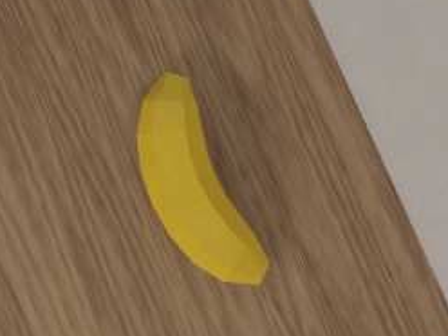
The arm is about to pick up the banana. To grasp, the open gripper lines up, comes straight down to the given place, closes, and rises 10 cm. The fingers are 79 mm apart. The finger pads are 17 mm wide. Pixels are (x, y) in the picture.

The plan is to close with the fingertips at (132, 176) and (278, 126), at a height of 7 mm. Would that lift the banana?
Yes.
